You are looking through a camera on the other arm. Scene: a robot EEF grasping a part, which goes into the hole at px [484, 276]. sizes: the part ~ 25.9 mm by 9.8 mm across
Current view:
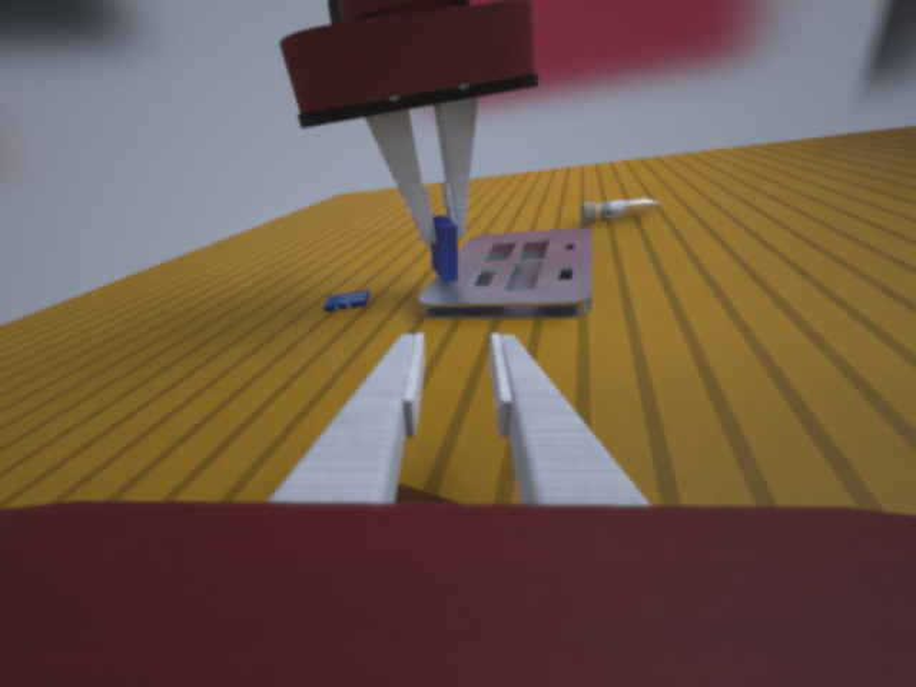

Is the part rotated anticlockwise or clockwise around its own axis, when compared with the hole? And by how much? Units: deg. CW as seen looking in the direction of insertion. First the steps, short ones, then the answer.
Across its leading end, its midline runs from (438, 275) to (451, 273)
Matched to the hole, that would run from (438, 274) to (451, 275)
So it's rolled about 33° anticlockwise
So: anticlockwise, 33°

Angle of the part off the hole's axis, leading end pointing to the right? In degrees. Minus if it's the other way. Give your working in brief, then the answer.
Leading end at (444, 274)
30 mm back along its center line: (442, 226)
If it were straight, that would be at (437, 226)
The difference has a component of 5.9 px to the right
At about 1.69 px/mm, that's 5.9 / 1.69 = 3.5 mm
Its top leans asin(3.5 / 30) = 7° that way, so its leading end points to the left
So: -7

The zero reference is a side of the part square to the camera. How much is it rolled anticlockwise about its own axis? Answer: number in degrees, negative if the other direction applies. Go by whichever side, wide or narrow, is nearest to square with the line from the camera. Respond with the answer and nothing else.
15

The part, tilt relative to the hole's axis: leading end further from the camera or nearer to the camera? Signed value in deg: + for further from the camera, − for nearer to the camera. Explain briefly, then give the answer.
If it were straight, the part would be seen about 71° from end-on
It's seen about 69° from end-on
Its top leans 71 - 69 = 2° nearer to the camera, so its leading end points further from the camera
So: 2
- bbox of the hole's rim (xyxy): [471, 268, 497, 285]
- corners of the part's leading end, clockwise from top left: (433, 268), (445, 267), (456, 280), (443, 282)
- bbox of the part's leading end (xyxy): [433, 267, 456, 282]
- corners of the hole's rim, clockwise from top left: (481, 269), (497, 268), (488, 284), (471, 285)
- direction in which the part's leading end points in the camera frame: [0.03, 0.86, 0.51]
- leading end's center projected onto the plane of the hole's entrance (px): (445, 279)
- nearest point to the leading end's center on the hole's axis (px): (484, 271)
